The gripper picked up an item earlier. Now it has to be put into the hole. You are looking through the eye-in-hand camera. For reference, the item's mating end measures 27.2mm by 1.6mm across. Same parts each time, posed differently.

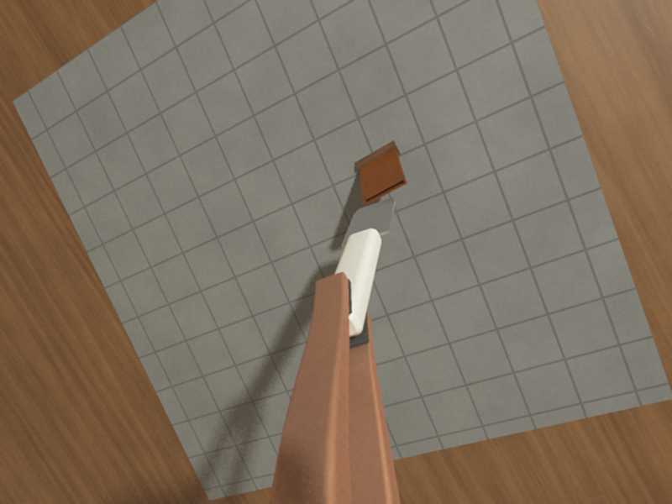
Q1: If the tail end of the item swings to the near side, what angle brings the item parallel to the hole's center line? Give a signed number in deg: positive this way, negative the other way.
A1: -8
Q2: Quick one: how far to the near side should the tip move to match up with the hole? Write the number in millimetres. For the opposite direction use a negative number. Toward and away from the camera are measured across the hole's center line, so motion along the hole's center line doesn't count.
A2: +1.8
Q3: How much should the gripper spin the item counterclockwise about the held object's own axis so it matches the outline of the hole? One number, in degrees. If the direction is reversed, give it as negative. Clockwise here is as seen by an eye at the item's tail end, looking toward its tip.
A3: +7
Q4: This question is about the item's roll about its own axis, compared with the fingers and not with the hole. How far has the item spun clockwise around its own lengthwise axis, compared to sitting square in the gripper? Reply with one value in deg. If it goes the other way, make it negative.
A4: -1

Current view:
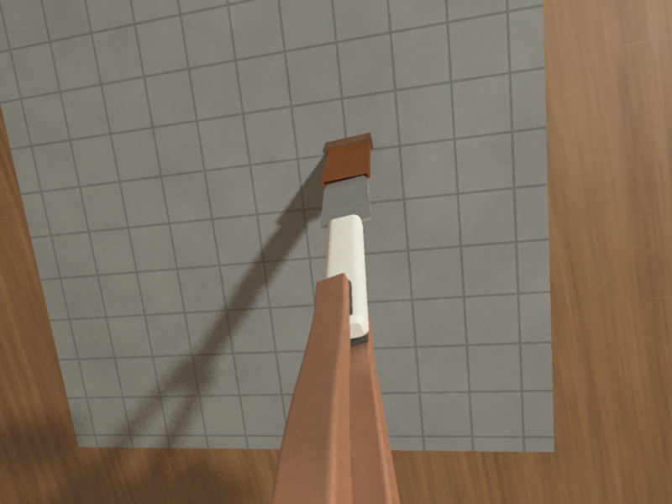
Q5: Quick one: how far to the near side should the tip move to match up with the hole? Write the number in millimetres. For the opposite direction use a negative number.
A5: 0.0
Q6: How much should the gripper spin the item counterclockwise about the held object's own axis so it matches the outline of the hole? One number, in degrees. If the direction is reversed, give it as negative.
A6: -2
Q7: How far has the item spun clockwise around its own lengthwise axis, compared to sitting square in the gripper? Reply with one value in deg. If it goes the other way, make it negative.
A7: +9

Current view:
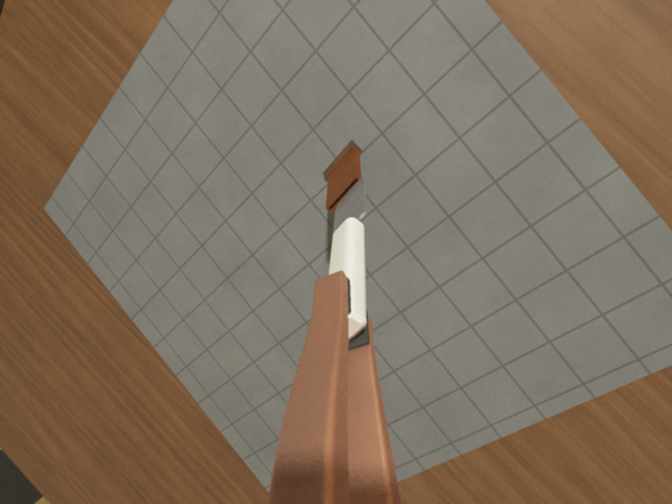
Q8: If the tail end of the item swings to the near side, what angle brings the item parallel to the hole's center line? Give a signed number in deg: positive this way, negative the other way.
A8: -1
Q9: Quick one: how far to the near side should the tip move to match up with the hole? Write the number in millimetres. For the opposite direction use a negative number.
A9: -4.5
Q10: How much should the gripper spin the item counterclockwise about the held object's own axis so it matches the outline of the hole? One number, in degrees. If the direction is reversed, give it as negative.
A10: -2
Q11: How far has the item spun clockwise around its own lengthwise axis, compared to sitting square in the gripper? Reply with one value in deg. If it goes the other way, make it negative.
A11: -27

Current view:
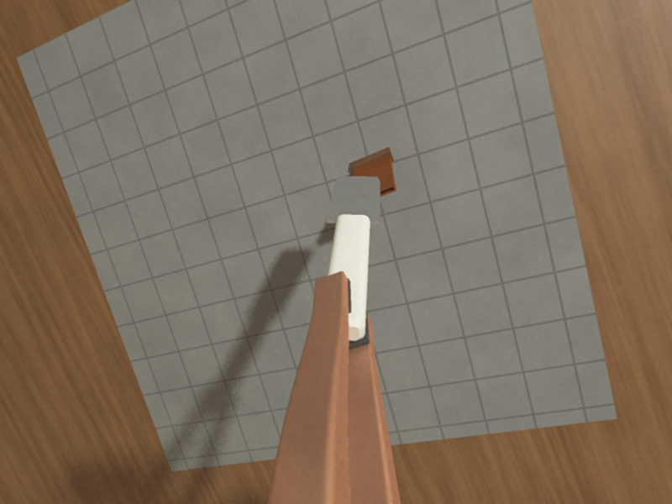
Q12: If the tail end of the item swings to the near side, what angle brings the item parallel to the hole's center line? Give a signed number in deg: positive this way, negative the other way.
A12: +1
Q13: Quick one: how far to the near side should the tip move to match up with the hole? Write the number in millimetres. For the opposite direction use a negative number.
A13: -23.2
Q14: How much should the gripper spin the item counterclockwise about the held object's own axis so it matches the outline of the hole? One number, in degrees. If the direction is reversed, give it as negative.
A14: +23
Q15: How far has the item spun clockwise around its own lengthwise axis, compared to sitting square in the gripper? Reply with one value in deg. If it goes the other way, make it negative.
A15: +23

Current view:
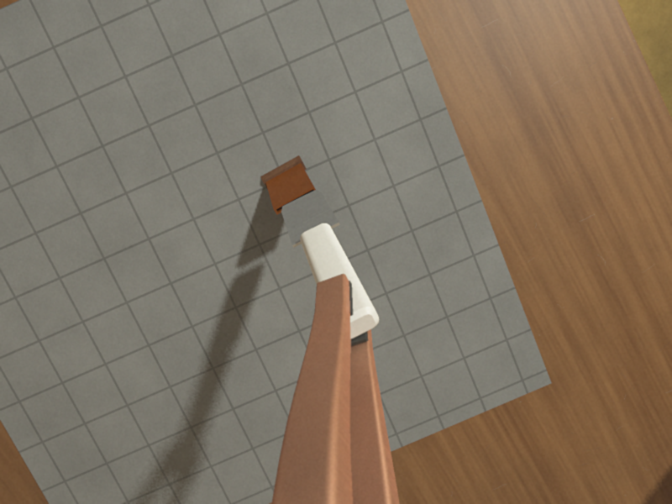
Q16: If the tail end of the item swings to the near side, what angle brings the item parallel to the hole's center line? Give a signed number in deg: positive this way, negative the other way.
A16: 0
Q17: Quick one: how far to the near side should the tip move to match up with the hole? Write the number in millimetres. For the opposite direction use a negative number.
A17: -4.7
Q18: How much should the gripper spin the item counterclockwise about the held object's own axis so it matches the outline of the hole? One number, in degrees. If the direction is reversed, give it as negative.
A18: +3
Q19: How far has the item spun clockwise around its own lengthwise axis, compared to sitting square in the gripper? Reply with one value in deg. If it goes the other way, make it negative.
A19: +2

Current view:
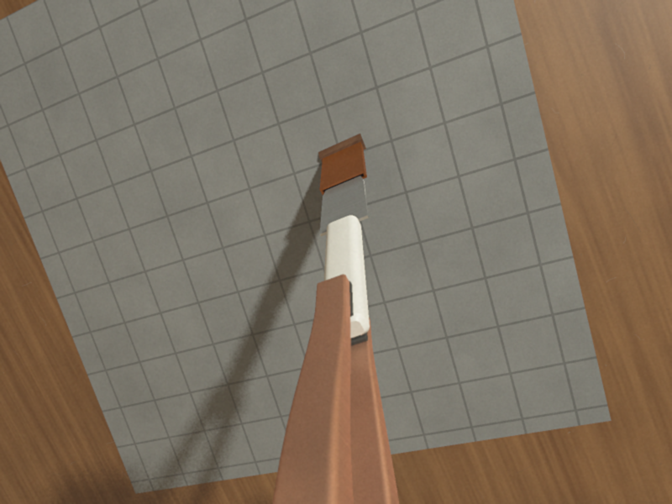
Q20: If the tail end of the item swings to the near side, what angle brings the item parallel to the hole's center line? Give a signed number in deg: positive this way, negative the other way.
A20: 0
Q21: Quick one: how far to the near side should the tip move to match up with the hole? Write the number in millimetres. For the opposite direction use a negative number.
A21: 0.0
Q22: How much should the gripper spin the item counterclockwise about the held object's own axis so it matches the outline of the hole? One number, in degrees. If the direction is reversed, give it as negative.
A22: 0
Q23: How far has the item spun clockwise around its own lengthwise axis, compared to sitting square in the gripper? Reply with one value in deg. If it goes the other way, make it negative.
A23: 0

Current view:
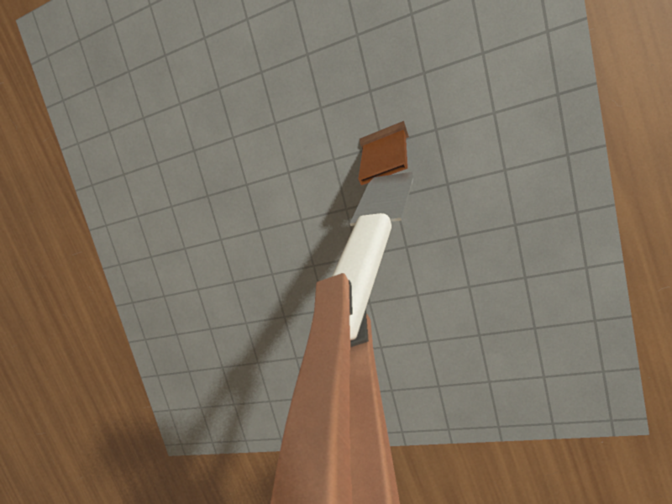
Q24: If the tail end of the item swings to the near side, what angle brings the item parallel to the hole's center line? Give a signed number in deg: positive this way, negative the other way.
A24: +1
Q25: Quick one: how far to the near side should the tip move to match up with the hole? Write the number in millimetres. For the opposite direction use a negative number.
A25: -0.1
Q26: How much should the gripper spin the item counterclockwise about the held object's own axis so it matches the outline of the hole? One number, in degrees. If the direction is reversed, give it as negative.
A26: +8
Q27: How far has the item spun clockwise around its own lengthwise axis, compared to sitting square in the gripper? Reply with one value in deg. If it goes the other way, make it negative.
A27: +8

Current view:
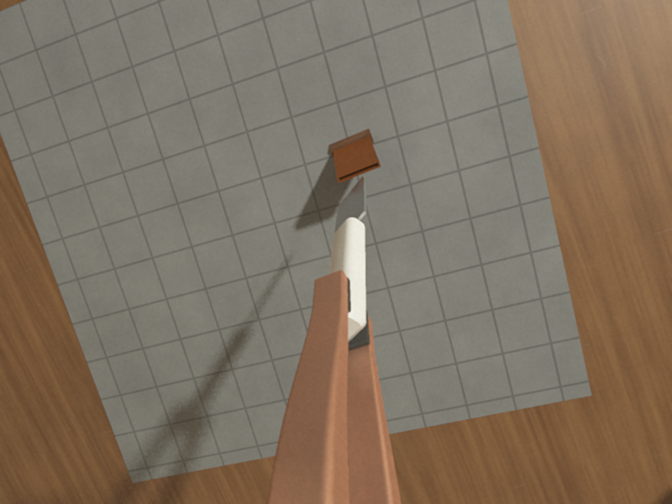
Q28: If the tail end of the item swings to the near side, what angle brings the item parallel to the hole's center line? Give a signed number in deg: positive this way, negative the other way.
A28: -2
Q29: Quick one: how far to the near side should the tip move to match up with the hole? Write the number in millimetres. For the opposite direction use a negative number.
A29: +1.6
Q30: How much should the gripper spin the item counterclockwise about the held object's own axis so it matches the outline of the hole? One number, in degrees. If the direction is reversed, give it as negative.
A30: -32
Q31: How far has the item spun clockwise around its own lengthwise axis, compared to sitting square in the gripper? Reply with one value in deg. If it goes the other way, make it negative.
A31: -30
